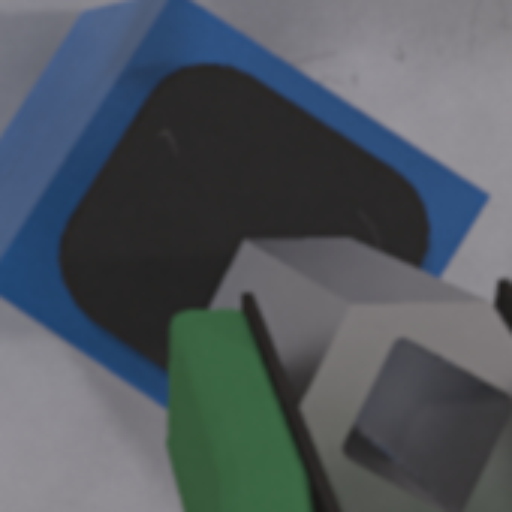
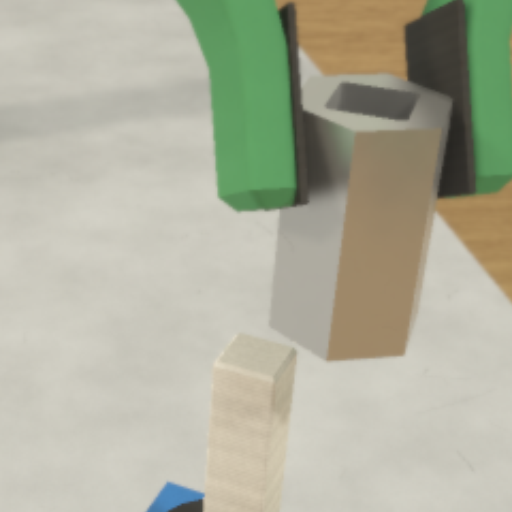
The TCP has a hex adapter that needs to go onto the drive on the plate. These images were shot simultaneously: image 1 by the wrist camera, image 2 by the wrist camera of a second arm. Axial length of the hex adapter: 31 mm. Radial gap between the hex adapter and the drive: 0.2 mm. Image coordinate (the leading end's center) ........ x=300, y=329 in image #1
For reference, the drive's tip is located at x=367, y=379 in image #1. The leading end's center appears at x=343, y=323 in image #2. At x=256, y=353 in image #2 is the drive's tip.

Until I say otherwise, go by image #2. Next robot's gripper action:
Turn the hex adapter 5 degrees clockwise, as seen from its tail end. Shift the hex adapter 11 mm to the left and 4 mm further from the camera. Then push it straight on.
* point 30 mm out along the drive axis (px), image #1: x=499, y=477
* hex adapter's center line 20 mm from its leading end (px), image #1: x=373, y=384
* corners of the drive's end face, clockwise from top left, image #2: x=239, y=332, x=293, y=347, x=273, y=376, x=217, y=360
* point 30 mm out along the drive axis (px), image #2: x=273, y=157
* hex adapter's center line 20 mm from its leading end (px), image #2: x=361, y=186
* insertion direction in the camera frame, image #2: [-0.04, 0.87, 0.50]
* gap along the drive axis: 9 mm
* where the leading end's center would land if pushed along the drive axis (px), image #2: x=336, y=378
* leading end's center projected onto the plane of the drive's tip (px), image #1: x=274, y=310
